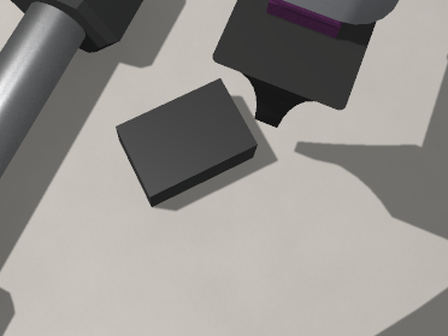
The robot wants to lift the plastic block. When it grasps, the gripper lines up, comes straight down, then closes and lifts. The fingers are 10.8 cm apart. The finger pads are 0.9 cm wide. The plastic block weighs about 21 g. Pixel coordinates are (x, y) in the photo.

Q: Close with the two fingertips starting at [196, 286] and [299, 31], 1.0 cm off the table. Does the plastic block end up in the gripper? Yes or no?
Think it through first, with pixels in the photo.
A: Way in: clear.
The fingers overlap it by 0.7 cm from their tips.
They meet a corner or a slope.
That's too steep for friction to hold.
Answer: No
